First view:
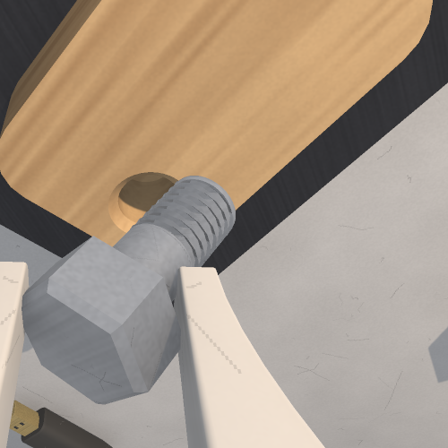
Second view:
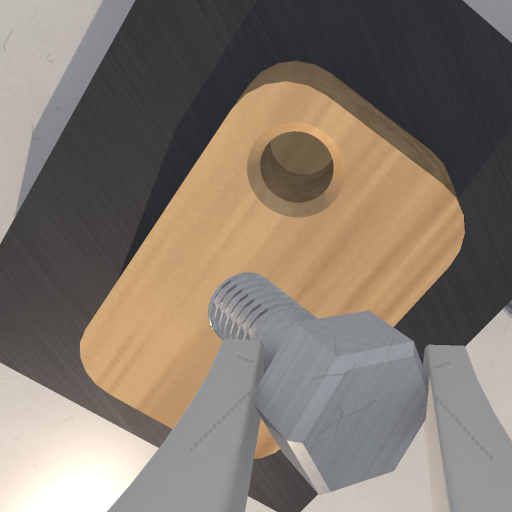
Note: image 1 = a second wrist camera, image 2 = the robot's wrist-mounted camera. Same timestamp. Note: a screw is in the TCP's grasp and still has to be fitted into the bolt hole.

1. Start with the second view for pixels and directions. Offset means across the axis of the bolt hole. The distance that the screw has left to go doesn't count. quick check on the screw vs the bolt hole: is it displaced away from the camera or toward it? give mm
away from the camera, 17.0 mm
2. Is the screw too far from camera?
Yes
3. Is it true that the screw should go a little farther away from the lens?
No
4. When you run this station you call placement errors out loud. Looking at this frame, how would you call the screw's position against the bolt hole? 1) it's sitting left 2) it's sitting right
1
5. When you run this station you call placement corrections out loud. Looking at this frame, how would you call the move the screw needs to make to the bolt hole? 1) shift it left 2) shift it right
2
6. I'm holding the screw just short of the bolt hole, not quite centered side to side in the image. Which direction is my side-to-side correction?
Rightward.
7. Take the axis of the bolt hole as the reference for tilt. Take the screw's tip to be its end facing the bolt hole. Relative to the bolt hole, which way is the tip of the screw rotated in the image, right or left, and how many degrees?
Left, 32 degrees
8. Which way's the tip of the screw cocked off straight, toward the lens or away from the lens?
Away
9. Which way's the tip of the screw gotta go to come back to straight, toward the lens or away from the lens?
Toward
